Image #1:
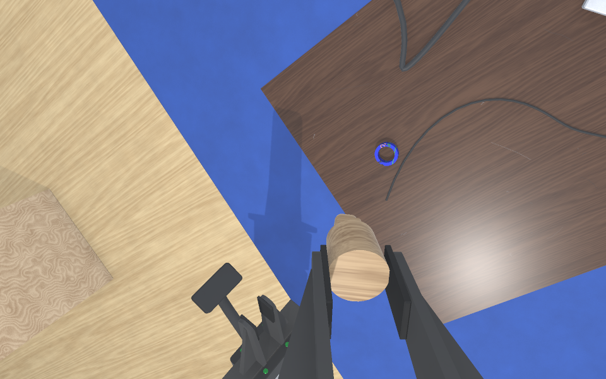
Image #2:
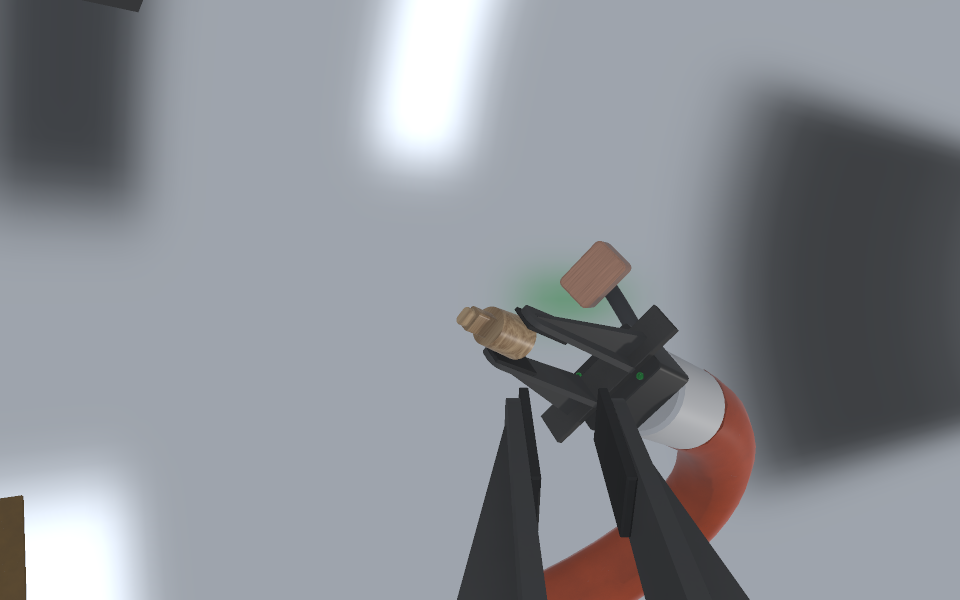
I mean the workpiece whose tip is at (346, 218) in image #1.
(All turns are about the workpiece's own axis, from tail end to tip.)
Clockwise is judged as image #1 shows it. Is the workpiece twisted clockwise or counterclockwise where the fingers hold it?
Clockwise

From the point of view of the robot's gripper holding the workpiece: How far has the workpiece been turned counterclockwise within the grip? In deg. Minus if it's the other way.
-6.5
